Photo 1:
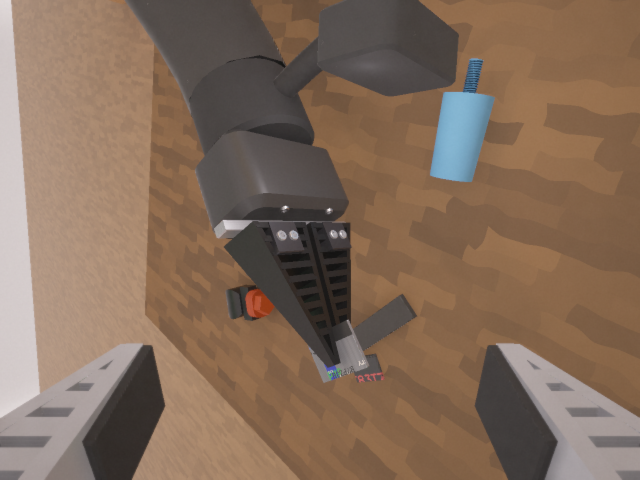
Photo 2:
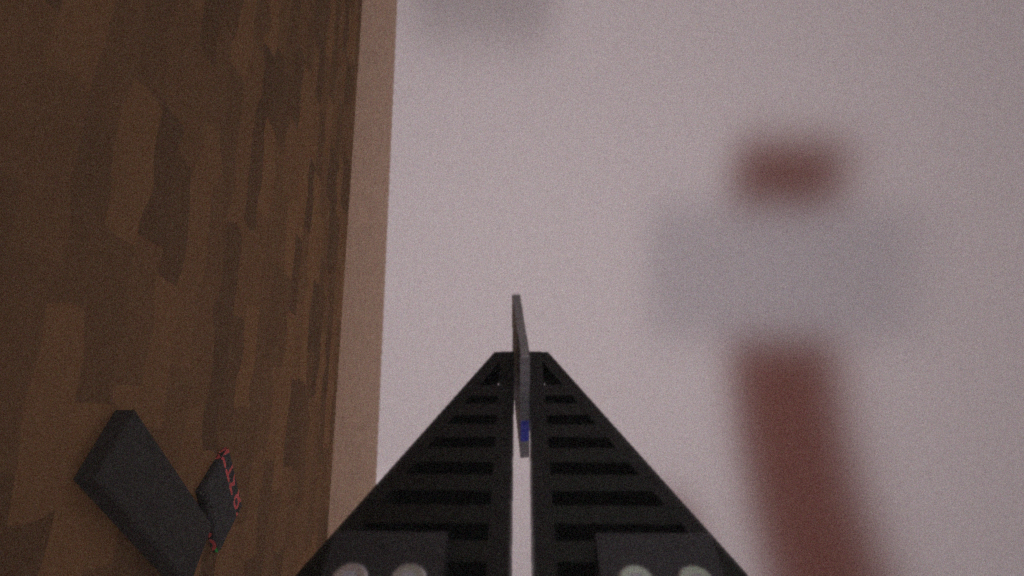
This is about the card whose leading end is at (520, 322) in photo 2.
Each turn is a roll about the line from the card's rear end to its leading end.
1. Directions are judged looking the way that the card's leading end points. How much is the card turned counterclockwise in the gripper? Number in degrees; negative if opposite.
-5
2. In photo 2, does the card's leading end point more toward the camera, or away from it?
toward
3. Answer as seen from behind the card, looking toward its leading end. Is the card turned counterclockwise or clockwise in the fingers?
clockwise
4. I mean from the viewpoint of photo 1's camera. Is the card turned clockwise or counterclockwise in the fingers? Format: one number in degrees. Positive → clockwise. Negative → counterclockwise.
-5
